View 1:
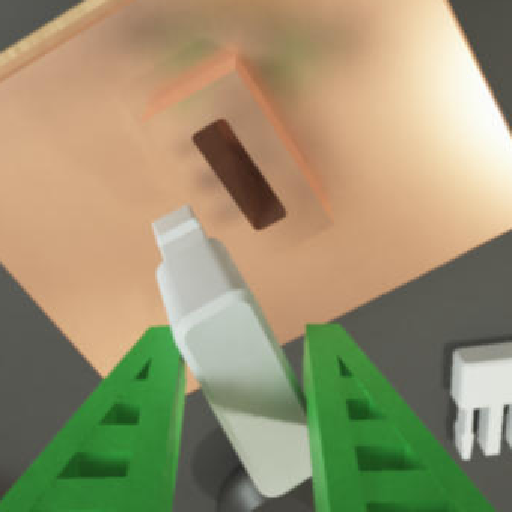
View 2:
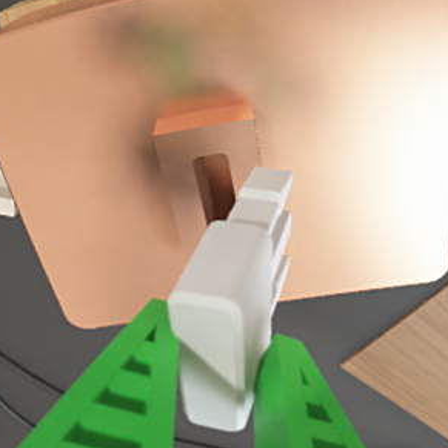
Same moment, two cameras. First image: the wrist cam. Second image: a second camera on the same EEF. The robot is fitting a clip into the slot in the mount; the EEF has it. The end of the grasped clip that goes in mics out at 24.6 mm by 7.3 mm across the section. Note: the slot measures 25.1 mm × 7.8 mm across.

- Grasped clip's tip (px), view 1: [197, 264]
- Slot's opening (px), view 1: [240, 176]
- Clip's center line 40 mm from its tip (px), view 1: [255, 394]
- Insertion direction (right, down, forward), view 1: [-0.05, -0.36, 0.93]
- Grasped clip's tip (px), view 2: [273, 217]
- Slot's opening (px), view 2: [219, 204]
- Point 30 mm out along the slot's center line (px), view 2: [219, 284]
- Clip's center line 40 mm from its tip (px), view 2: [211, 365]
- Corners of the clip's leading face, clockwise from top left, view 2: [254, 166], [292, 170], [289, 264], [255, 259]
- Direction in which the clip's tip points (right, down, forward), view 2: [0.29, -0.69, 0.66]
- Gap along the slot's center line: 16.3 mm
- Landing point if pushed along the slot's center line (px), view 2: [267, 181]
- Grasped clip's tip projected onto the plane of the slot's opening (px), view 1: [203, 219]
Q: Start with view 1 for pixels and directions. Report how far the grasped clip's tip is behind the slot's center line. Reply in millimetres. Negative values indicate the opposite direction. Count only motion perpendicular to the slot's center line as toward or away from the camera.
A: +10.1
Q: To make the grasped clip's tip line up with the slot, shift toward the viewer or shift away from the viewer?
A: Toward
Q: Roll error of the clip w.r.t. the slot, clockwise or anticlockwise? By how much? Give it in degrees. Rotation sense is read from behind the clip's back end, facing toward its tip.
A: Clockwise, 8°
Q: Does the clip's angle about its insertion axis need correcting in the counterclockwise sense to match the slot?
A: Yes.
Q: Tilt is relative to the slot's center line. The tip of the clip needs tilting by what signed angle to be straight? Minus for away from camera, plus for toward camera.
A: +11°
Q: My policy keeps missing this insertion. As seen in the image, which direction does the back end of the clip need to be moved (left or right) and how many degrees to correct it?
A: Left, 14 degrees
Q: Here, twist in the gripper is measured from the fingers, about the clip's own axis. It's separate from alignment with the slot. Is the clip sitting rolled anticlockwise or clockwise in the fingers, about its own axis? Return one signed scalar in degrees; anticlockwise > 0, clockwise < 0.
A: +25
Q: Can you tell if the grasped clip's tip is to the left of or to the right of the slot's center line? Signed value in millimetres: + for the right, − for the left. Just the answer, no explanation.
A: -6.7
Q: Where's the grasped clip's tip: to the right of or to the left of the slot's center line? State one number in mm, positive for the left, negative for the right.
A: +6.7
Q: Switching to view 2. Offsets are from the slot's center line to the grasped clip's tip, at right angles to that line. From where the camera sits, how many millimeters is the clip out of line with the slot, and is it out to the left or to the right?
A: 11.0 mm, to the right
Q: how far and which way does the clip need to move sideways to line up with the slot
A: 11.0 mm left
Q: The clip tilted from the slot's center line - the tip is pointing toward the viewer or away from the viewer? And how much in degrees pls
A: Toward, 2°
